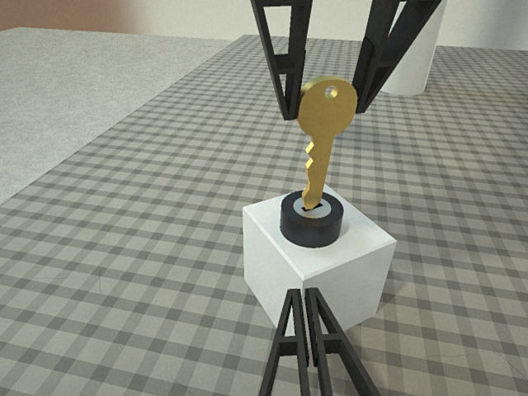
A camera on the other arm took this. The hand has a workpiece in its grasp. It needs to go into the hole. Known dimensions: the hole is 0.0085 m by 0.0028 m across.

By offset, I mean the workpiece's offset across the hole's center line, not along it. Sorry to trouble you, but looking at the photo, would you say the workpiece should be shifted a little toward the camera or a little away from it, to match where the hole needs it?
away
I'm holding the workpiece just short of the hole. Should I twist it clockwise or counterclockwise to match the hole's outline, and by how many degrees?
Counterclockwise, 16 degrees.
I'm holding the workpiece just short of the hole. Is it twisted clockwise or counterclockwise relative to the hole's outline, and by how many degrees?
Clockwise, 16 degrees.
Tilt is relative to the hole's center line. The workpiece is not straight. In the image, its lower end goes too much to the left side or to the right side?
left
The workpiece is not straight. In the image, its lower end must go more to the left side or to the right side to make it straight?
right
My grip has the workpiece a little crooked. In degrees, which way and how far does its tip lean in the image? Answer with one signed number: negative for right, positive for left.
4°
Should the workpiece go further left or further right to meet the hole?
right
